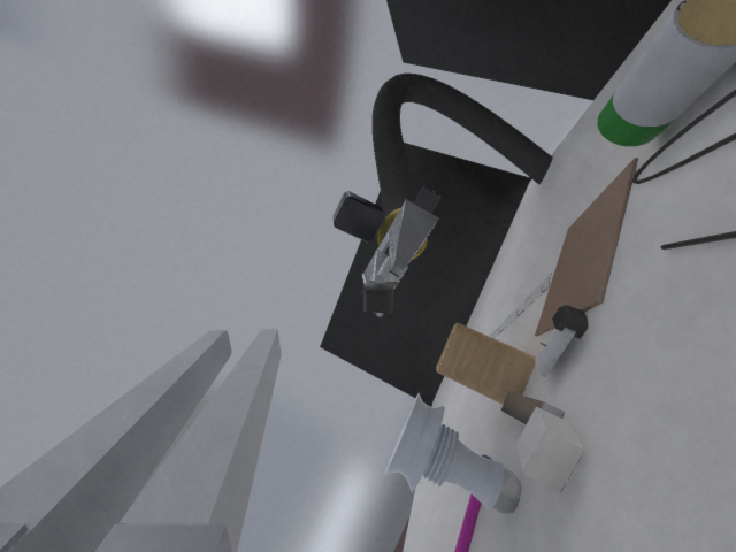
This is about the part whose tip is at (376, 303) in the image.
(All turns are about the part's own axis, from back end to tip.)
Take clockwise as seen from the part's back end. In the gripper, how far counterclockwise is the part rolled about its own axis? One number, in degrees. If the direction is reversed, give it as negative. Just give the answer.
-30
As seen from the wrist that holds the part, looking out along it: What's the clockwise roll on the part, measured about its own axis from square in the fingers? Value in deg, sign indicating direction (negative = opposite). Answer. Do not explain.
+30
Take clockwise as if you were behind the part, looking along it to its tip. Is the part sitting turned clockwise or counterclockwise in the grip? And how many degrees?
clockwise, 30 degrees
